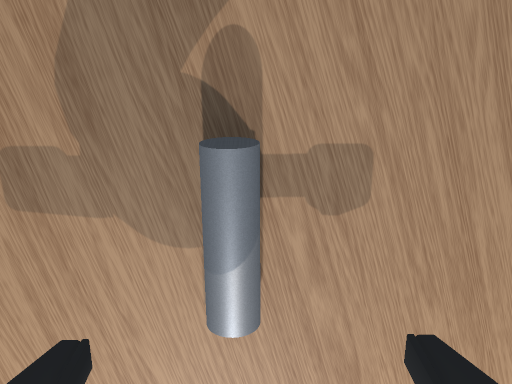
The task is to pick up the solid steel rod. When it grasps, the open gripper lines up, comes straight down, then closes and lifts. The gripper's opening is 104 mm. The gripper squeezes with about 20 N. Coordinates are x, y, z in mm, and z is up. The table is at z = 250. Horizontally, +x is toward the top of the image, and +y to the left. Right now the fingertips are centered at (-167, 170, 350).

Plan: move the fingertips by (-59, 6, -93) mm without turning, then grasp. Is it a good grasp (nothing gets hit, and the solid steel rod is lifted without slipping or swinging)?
No.
